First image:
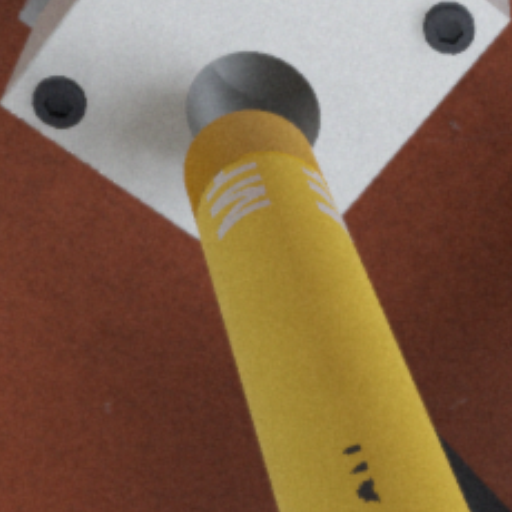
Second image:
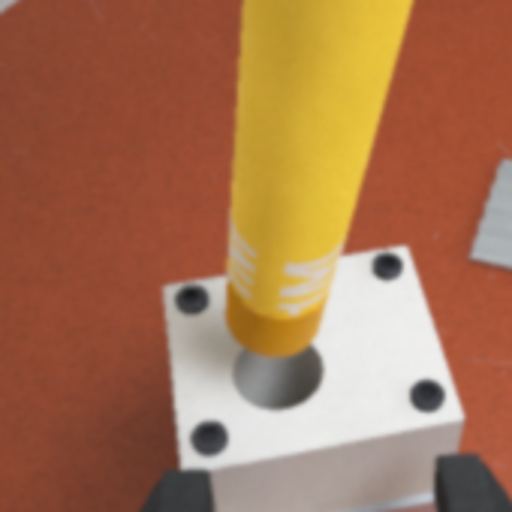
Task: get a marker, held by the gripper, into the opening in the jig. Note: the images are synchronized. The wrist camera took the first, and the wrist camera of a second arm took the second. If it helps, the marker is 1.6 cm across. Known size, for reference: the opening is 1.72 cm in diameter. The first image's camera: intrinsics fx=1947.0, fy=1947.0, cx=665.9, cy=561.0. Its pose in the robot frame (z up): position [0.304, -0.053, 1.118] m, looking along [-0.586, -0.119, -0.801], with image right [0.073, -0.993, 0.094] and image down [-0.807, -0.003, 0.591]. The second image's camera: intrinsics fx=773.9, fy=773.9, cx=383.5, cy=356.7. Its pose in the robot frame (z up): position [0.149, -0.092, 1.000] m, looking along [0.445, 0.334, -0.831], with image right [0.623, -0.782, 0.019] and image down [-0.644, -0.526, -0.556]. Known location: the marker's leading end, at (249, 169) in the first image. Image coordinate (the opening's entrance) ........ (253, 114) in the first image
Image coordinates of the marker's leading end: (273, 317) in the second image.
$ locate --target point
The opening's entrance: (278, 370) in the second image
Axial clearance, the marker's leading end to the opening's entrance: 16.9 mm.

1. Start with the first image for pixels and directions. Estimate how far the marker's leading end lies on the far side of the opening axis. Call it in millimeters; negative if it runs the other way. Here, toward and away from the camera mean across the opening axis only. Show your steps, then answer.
The first image: leading end at (249, 169), opening at (253, 114)
The second image: leading end at (273, 317), opening at (278, 370)
Let g be the gap along the axis, d the offset away from the first image's camera, and s the offset to the right in the first image
s ≈ 0.7 mm
In the first image it looks 6.5 mm out along the axis: 0.41 g + 0.91 d = 6.5
In the second image it looks 9.0 mm out along the axis: 0.55 g - 0.38 d - 0.75 s = 9.0
Solving: g = 17.0 mm, d = -0.5 mm
Final answer: -0.5
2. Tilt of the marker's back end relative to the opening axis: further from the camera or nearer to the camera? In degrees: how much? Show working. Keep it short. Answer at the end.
Leading end at (249, 169)
50 mm back along its center line: (318, 362)
If it were straight, that would be at (211, 381)
The difference has a component of 33.3 px nearer to the camera
At about 8.43 px/mm, that's 33.3 / 8.43 = 4.0 mm
Its back end leans asin(4.0 / 50) = 5° that way, so its leading end points further from the camera
Final answer: Nearer, 5°
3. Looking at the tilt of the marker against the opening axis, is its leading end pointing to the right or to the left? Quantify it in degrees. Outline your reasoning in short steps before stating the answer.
Leading end at (249, 169)
50 mm back along its center line: (318, 362)
If it were straight, that would be at (211, 381)
The difference has a component of 102.3 px to the right
At about 10.06 px/mm, that's 102.3 / 10.06 = 10.2 mm
Its back end leans asin(10.2 / 50) = 12° that way, so its leading end points to the left
Final answer: Left, 12°
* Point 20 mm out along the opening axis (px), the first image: (241, 182)
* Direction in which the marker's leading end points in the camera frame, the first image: [-0.31, -0.55, 0.78]
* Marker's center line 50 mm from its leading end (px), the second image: (310, 96)
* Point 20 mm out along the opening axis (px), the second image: (267, 305)
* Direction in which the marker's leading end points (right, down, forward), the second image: [-0.21, 0.45, 0.87]
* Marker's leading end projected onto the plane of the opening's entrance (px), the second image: (282, 372)
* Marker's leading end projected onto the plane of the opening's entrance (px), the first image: (259, 113)
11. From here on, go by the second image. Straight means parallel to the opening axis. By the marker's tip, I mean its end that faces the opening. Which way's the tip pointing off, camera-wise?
Away from the camera.
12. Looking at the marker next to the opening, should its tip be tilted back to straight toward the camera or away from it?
Its tip should be tilted back toward the camera.
